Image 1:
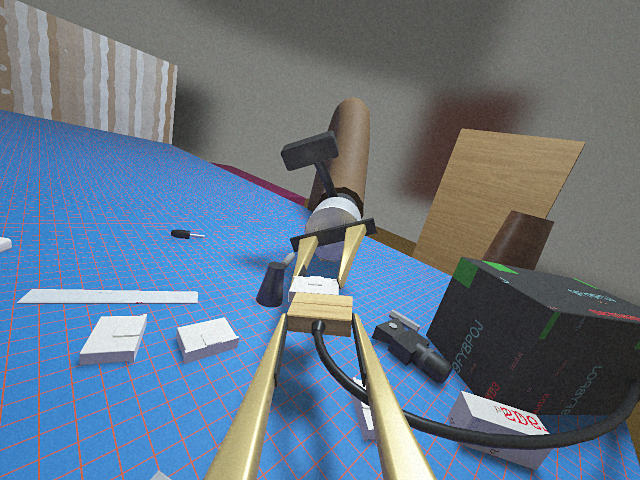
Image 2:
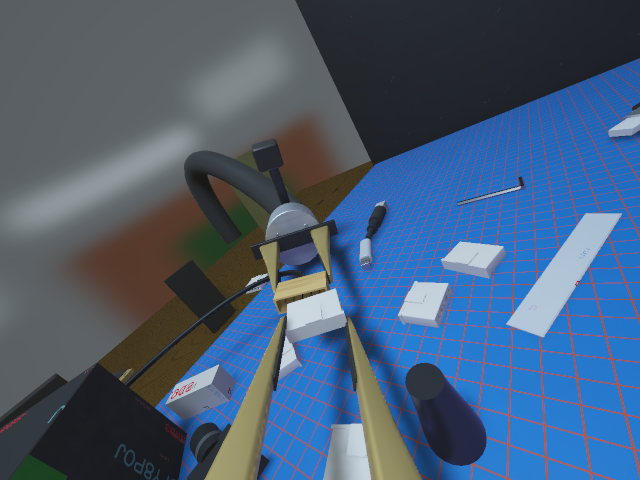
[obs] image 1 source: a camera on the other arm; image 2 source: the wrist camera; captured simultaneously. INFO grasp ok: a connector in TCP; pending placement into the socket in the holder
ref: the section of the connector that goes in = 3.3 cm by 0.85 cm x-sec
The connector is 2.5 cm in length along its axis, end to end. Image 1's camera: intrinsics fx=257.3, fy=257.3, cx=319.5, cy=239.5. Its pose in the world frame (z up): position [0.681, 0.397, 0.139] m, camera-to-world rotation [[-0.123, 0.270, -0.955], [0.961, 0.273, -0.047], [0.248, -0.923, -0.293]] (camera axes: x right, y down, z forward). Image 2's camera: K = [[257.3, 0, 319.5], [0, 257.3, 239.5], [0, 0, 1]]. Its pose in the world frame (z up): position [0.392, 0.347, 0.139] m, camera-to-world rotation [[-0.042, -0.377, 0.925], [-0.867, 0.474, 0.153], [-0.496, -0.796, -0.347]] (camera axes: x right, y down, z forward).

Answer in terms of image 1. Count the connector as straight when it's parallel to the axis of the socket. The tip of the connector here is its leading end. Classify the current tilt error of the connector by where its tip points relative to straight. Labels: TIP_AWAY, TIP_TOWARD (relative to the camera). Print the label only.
TIP_TOWARD
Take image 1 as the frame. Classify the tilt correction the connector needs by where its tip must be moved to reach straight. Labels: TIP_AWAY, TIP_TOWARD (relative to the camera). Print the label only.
TIP_AWAY
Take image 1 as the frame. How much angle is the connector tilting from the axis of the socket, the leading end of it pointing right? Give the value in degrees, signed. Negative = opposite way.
2
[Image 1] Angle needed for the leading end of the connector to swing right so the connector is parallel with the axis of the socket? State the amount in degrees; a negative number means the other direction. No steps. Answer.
-2
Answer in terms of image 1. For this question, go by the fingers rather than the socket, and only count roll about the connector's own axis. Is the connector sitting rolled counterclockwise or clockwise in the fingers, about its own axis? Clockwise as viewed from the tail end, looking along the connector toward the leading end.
counterclockwise
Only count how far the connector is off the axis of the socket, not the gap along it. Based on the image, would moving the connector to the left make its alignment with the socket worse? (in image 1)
Yes
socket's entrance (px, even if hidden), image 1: (324, 302)
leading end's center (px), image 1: (313, 298)
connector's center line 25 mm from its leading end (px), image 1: (316, 283)
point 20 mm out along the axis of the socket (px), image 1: (327, 286)
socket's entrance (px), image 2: (302, 300)
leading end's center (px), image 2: (313, 301)
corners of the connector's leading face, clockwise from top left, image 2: (286, 304), (335, 288), (339, 298), (291, 314)
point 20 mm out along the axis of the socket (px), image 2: (300, 319)
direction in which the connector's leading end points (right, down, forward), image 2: [-0.10, -0.39, 0.92]
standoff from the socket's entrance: 3 mm
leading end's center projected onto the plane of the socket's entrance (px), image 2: (313, 298)
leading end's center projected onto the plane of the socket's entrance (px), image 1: (312, 301)
